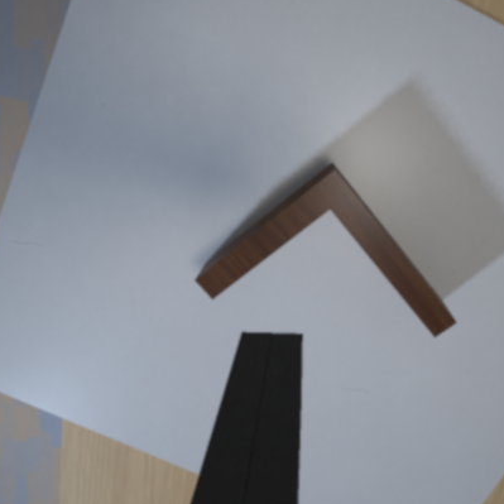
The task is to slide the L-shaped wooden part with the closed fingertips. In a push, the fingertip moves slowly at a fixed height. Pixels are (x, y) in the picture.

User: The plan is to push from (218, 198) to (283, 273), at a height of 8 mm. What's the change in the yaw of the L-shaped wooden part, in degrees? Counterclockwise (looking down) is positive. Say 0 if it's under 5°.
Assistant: 30
